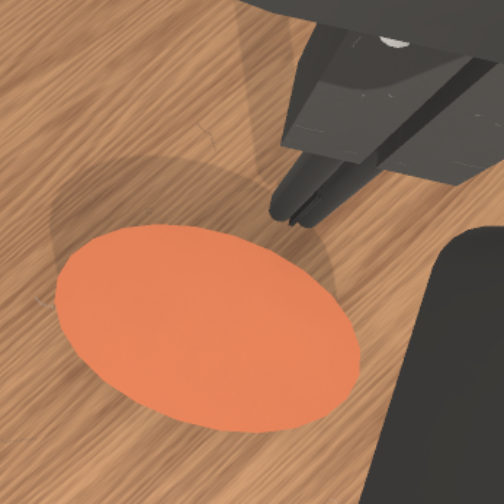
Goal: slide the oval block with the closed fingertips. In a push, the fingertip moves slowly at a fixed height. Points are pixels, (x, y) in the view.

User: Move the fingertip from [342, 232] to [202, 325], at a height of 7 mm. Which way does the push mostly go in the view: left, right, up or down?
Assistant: left

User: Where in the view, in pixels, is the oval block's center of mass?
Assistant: [204, 326]

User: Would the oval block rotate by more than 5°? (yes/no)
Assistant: no
